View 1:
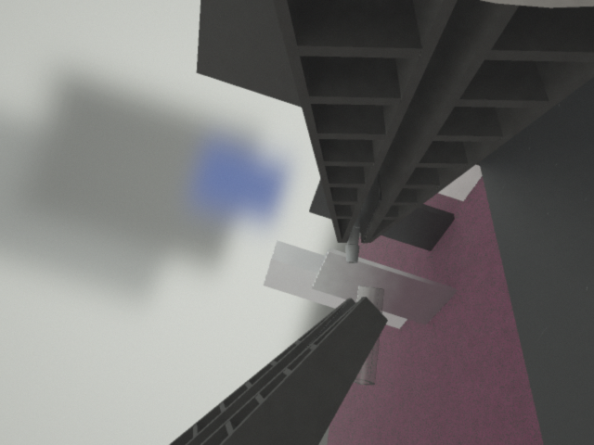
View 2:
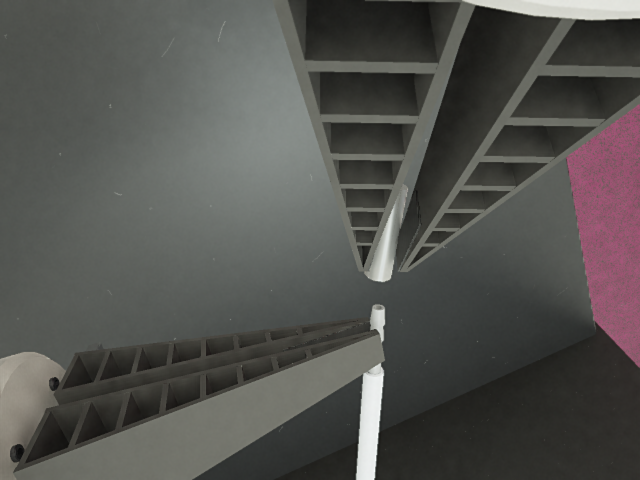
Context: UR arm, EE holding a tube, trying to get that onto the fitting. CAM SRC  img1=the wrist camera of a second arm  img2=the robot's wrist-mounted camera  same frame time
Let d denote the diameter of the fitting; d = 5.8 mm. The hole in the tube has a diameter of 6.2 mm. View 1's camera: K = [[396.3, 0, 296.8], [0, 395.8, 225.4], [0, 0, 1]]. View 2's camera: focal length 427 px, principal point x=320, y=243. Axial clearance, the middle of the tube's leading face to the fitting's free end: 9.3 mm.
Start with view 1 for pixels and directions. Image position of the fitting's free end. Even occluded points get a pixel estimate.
x=352, y=262

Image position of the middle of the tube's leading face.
x=371, y=287

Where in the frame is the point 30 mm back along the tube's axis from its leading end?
x=363, y=363

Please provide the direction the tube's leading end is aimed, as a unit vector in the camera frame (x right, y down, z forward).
[0.14, -0.98, 0.16]

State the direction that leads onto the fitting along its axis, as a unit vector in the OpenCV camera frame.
[0.07, -0.97, 0.23]

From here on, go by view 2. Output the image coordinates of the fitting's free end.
x=378, y=307

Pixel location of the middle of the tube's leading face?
x=377, y=275

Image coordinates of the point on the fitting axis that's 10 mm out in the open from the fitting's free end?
x=380, y=284

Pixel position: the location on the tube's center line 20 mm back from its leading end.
x=385, y=228

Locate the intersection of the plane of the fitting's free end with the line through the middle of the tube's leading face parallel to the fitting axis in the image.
x=375, y=296

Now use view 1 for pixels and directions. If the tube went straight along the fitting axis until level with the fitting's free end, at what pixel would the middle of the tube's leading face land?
x=371, y=264

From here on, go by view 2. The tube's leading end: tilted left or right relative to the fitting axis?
left

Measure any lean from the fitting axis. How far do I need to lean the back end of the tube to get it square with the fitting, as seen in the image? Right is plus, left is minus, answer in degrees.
-5°

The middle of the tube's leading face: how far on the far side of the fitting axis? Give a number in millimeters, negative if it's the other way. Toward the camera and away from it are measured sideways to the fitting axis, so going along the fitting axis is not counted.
8.7

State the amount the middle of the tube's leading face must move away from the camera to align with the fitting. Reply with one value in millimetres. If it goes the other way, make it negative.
-8.7

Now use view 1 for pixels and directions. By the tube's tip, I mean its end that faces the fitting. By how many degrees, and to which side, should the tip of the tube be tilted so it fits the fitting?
5° to the left

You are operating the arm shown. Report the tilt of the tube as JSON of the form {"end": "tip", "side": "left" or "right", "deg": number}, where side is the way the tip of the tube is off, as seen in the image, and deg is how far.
{"end": "tip", "side": "right", "deg": 5}

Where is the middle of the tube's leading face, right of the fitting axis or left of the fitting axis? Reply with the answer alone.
right

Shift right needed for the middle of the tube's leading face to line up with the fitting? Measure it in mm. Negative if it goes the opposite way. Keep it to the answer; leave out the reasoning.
-8.0
